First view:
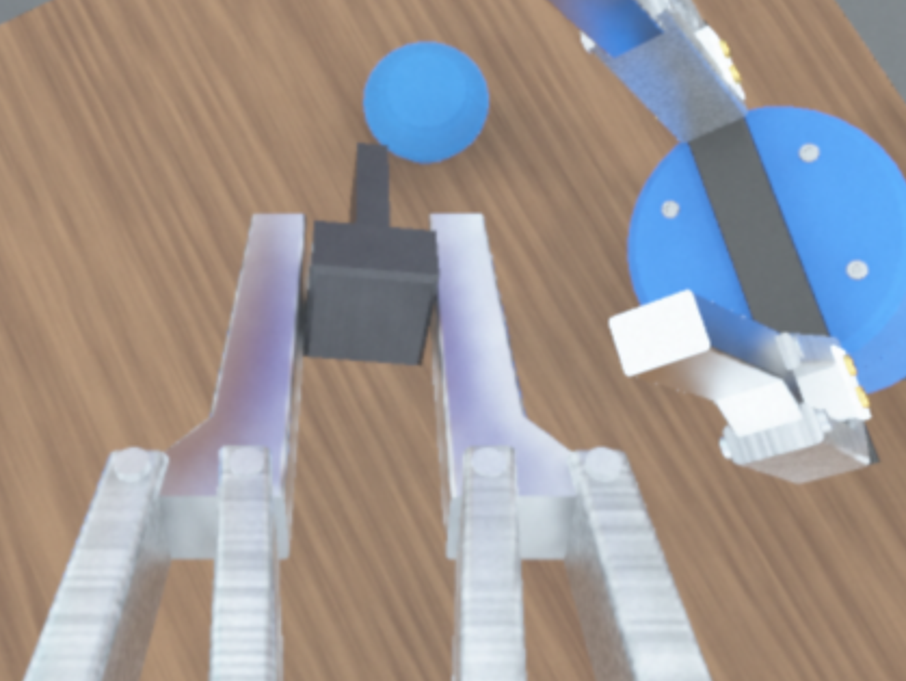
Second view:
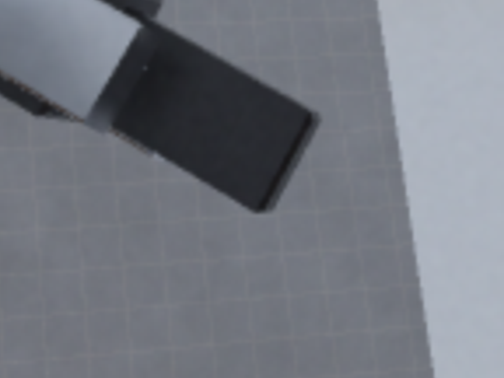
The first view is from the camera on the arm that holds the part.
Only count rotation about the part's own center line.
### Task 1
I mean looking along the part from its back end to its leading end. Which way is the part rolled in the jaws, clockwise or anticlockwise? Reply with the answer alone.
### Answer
Clockwise
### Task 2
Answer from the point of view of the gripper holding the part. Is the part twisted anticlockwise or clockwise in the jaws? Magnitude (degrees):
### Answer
Clockwise, 6.2°
